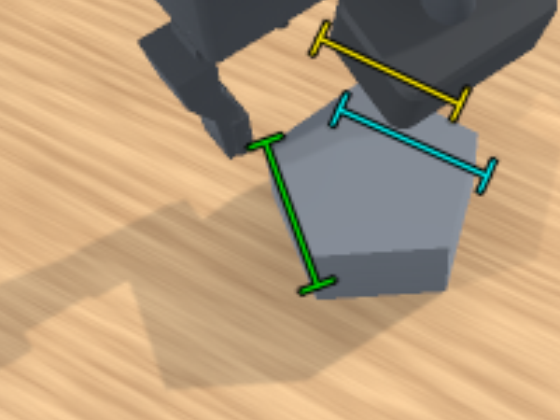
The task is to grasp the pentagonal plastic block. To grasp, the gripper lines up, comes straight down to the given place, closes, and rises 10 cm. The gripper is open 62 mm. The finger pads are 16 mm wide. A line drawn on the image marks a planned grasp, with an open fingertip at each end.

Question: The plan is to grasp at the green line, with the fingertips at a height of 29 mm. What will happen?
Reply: It's held firmly, and lifts cleanly.
